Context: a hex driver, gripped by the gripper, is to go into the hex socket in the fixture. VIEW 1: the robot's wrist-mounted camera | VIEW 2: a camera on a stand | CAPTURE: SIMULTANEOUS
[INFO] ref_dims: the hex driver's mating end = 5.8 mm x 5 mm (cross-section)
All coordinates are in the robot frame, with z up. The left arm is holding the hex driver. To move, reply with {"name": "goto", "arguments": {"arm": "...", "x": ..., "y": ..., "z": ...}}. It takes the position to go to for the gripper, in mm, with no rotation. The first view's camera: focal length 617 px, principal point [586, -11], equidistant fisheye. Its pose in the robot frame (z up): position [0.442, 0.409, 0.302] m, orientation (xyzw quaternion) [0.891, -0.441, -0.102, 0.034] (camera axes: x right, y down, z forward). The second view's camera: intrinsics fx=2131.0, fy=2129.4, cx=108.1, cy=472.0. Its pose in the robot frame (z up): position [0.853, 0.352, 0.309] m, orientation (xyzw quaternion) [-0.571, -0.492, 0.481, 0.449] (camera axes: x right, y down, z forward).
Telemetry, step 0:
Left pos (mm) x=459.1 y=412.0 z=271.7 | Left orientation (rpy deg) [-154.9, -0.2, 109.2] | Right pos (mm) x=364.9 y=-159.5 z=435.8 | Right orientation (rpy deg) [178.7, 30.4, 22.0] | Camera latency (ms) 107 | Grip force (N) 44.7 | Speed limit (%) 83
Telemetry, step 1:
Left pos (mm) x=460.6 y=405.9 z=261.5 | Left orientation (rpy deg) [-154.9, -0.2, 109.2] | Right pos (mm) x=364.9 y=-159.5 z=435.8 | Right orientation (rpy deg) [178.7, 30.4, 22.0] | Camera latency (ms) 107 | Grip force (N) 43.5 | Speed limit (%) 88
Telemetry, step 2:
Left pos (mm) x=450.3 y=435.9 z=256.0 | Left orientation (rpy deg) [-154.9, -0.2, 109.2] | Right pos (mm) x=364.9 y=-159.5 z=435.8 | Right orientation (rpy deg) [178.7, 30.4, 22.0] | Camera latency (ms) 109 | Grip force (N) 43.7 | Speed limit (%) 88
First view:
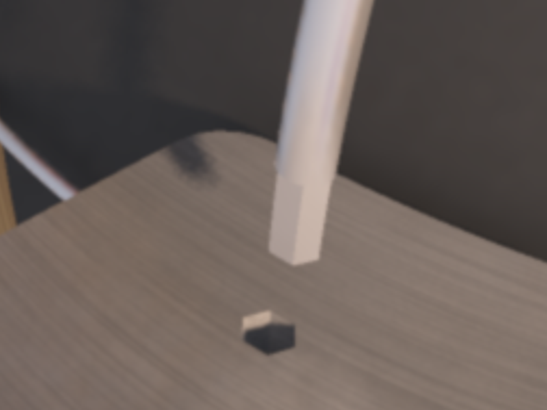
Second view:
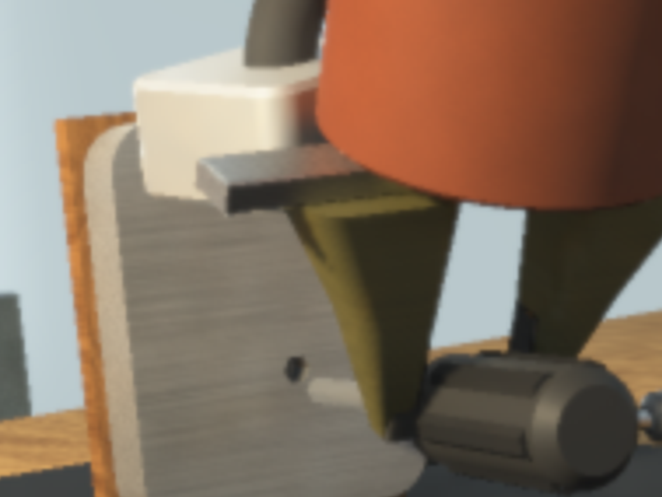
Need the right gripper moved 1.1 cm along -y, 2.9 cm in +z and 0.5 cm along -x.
{"name": "goto", "arguments": {"arm": "right", "x": 359.9, "y": -170.5, "z": 464.8}}

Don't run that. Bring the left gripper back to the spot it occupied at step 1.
{"name": "goto", "arguments": {"arm": "left", "x": 460.6, "y": 405.9, "z": 261.5}}

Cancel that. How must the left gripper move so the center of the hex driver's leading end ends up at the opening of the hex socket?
{"name": "goto", "arguments": {"arm": "left", "x": 441.4, "y": 432.9, "z": 260.0}}

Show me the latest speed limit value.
88%
